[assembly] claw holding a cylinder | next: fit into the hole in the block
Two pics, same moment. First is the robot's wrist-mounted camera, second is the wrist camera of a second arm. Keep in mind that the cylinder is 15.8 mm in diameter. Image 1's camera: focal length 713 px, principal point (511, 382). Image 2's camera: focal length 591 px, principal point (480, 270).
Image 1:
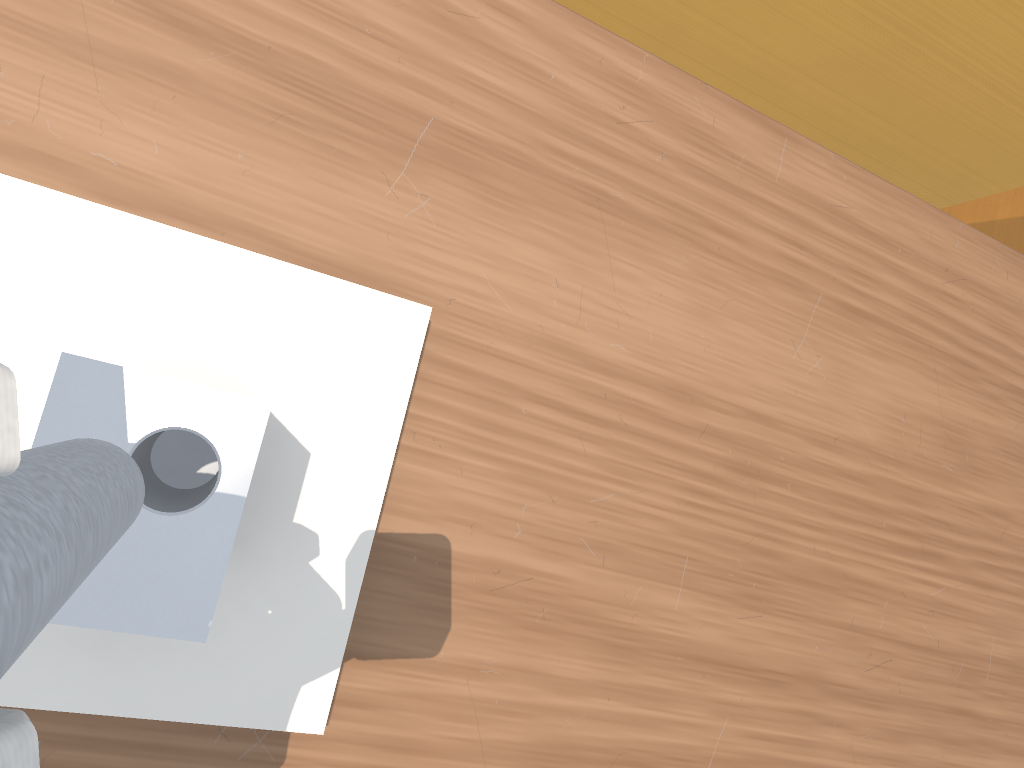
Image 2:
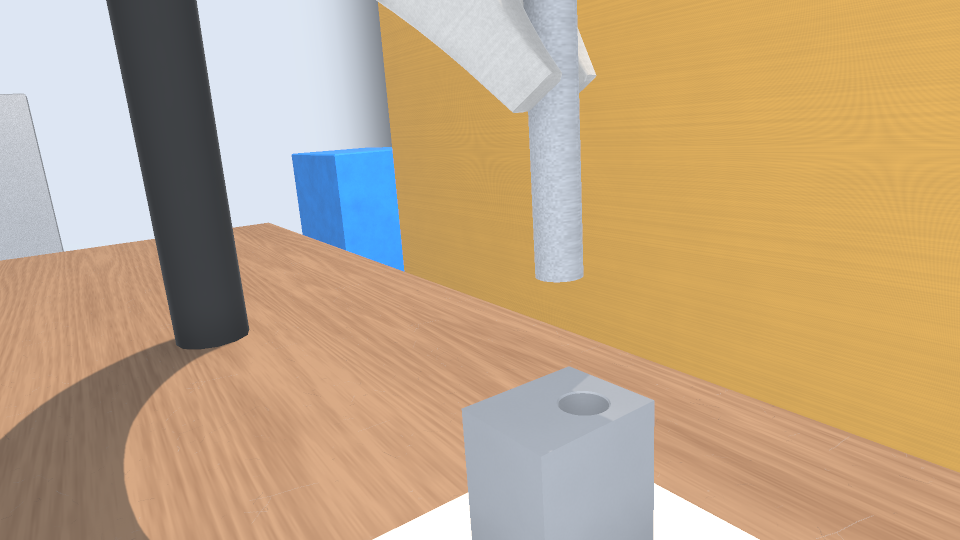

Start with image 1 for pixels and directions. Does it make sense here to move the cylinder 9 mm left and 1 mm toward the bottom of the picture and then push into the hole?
Not yet. That move goes the wrong way. Move the cylinder 9 mm right and 1 mm toward the bottom of the picture. Then push it straight in.
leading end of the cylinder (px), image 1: (83, 493)
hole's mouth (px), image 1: (173, 471)
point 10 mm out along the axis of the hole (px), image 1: (169, 475)
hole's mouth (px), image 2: (583, 402)
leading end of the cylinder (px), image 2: (559, 275)
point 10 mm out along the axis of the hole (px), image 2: (582, 375)
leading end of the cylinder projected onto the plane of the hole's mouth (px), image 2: (563, 395)
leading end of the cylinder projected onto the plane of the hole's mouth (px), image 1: (126, 467)

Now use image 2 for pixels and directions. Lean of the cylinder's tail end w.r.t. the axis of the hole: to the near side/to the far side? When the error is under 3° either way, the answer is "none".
none
